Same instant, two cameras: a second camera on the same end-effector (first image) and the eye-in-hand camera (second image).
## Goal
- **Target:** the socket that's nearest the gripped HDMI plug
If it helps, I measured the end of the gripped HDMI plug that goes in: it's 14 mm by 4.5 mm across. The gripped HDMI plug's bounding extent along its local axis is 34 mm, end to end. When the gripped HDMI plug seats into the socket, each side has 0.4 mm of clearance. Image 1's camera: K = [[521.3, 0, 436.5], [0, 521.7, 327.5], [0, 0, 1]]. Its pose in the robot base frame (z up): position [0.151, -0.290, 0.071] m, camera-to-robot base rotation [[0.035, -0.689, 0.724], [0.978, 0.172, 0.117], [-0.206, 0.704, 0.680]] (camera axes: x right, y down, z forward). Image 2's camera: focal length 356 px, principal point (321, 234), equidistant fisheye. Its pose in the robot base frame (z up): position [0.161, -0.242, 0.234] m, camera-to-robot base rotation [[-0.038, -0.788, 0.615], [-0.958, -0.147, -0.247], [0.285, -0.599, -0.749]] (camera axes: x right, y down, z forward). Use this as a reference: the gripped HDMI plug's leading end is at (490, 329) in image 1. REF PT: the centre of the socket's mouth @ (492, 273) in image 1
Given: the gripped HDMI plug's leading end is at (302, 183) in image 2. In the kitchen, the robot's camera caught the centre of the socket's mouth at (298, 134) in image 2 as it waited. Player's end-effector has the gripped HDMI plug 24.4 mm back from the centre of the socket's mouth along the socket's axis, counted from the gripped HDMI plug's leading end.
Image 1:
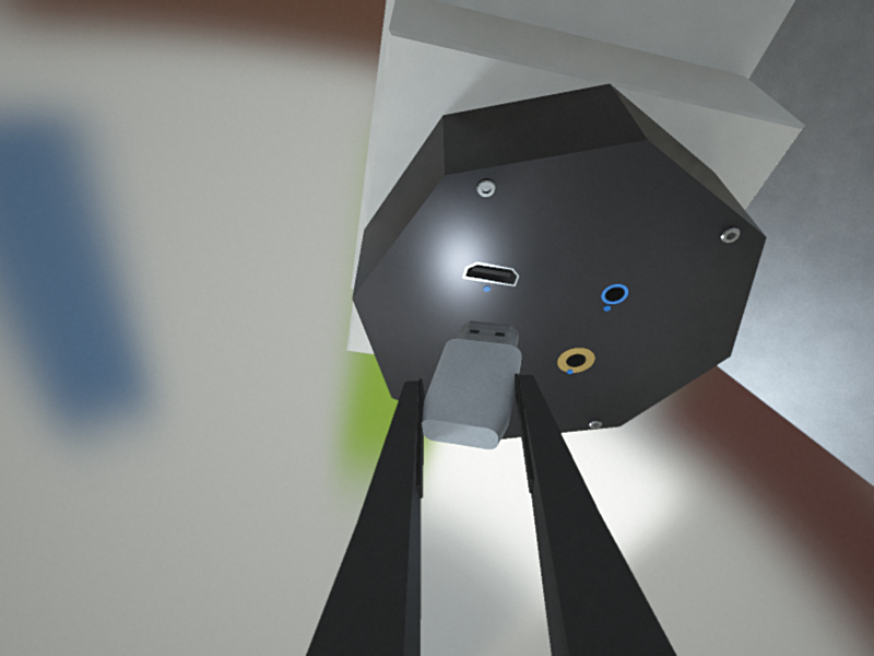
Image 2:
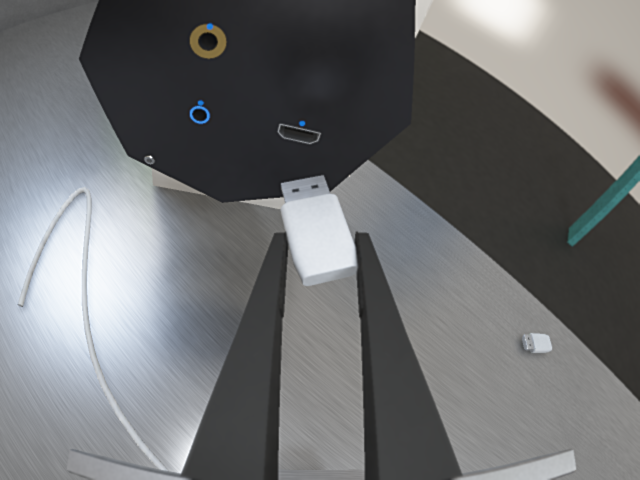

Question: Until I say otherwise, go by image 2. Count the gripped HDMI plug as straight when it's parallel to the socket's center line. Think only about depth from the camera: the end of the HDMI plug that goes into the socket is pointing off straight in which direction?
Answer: Toward the camera
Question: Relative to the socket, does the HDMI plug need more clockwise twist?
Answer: Yes.
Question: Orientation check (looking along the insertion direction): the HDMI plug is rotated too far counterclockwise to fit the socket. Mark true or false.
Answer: True
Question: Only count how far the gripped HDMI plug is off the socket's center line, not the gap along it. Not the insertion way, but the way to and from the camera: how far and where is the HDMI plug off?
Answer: 2 mm too far from the camera
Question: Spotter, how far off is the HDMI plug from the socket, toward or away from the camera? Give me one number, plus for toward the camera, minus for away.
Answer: -2 mm
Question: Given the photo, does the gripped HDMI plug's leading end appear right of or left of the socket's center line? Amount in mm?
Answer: right, 3 mm
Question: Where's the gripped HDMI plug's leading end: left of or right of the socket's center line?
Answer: right
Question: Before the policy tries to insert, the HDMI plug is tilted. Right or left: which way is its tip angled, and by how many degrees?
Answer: Left, 15 degrees
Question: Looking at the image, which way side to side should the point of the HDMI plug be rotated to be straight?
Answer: Right
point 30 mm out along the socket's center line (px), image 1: (501, 350)
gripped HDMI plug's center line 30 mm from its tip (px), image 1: (463, 419)
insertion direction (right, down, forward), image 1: [0.00, -0.70, 0.72]
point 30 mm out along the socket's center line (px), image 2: (294, 190)
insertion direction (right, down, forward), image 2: [0.00, -0.78, 0.62]
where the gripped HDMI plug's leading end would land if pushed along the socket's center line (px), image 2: (304, 138)
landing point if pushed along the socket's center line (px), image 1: (483, 268)
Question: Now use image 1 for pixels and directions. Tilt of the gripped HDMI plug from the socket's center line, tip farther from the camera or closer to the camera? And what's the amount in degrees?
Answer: farther, 7 degrees
